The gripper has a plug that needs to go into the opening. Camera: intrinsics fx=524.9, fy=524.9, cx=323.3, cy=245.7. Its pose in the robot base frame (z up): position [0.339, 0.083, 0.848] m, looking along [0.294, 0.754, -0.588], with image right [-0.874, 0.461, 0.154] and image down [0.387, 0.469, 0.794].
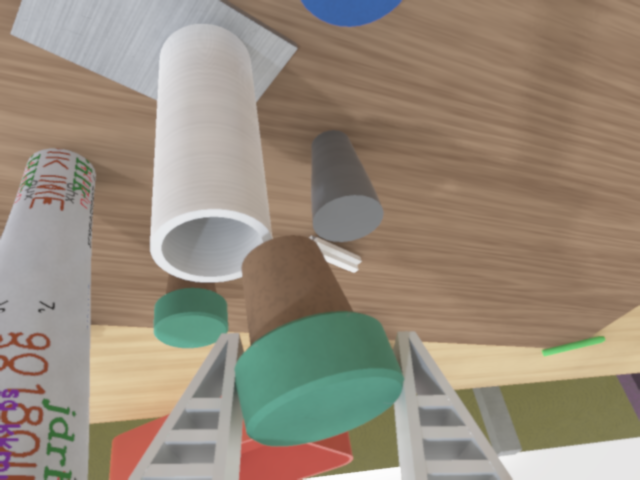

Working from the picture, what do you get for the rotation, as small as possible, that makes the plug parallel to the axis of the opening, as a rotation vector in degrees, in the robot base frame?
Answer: [4, 7, 0]

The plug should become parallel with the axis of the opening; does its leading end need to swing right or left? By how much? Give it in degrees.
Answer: right, 8°

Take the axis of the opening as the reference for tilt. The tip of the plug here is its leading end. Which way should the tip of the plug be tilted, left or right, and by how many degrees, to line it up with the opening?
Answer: Right, 8 degrees

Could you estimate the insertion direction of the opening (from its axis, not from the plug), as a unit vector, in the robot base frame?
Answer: [0.00, 0.00, -1.00]

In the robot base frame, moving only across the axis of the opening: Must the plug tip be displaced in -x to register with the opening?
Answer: no

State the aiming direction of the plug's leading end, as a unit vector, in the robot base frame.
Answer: [0.13, -0.07, -0.99]
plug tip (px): [281, 261]
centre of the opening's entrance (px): [213, 249]
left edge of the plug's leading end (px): [241, 269]
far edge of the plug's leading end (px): [281, 284]
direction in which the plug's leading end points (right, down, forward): [-0.29, -0.77, 0.57]
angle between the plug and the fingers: 16°
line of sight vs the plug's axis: 55°
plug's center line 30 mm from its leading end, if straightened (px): [299, 398]
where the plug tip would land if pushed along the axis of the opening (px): [279, 244]
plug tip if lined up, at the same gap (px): [213, 266]
